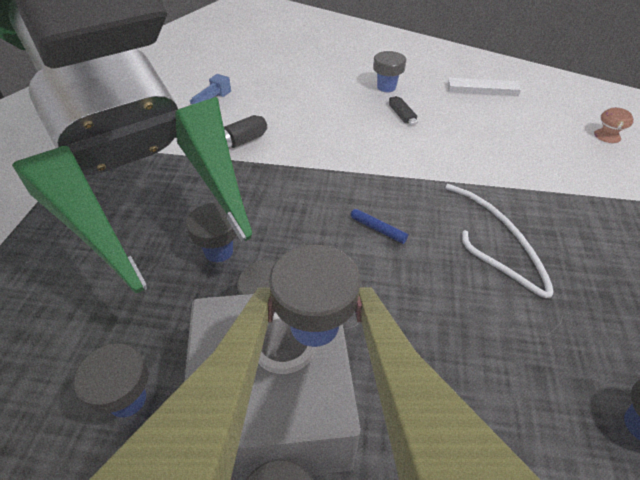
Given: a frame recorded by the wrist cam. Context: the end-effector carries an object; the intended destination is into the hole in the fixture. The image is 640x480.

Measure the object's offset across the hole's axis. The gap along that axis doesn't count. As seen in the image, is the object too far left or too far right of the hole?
Too far right
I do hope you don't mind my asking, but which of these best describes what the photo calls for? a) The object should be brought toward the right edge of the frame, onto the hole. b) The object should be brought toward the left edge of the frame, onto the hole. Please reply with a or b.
b
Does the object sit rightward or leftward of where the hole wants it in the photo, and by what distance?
Rightward, 14.0 mm
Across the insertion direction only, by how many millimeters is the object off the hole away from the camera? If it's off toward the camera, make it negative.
-11.8 mm
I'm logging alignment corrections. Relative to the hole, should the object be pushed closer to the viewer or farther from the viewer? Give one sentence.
It should be pushed farther from the viewer.
